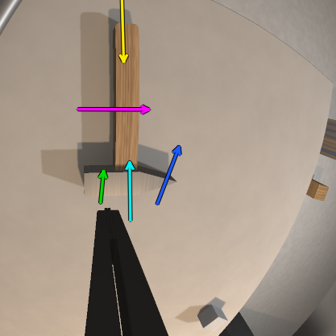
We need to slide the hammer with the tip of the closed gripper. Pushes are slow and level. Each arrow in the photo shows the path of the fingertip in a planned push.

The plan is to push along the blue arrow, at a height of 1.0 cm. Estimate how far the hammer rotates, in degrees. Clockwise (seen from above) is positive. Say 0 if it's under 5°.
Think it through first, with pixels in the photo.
The push goes from [157, 203] to [179, 147].
In the photo, it goes mostly up.
The center of mass is at [121, 172].
The push's line passes right of the center of mass.
Pushing up, right of the center of mass, turns it counterclockwise.
Answer: -22
